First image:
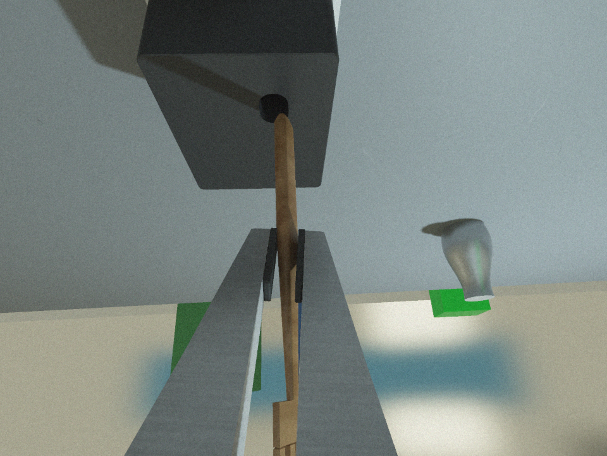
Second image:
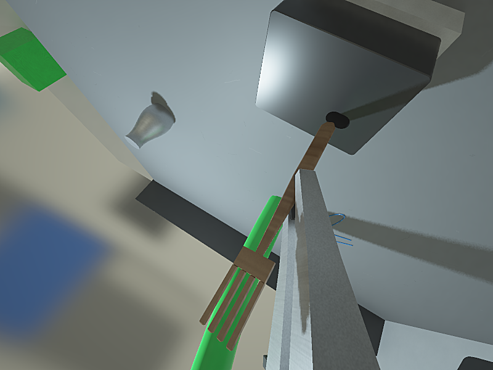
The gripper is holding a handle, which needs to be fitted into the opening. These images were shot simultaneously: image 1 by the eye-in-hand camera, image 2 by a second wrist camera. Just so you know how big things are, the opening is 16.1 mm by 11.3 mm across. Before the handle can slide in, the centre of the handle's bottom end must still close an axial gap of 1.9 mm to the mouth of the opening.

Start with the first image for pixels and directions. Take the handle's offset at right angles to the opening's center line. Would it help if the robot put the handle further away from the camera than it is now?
No
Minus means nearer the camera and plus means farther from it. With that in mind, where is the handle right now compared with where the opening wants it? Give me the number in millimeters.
+2.9 mm
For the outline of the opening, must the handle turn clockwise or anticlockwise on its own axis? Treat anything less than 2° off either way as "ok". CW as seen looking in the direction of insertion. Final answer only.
clockwise
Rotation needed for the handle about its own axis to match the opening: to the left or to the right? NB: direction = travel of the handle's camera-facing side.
right
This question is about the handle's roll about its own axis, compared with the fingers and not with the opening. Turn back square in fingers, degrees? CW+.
+27°
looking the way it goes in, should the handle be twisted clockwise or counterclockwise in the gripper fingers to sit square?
clockwise
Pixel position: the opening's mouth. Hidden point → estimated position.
[273, 109]
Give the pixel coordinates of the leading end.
[283, 118]
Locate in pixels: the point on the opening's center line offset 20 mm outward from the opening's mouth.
[274, 151]
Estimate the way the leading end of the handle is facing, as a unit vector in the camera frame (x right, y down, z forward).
[-0.05, -0.92, 0.40]
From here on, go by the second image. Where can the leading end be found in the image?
[329, 123]
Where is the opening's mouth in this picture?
[337, 120]
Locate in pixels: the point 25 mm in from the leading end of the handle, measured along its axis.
[316, 148]
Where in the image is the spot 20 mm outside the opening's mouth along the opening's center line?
[326, 140]
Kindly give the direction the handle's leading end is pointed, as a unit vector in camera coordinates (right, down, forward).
[0.51, -0.76, 0.39]
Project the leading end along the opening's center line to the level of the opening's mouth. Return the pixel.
[330, 122]
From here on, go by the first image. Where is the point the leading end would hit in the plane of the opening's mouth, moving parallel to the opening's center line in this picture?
[283, 114]
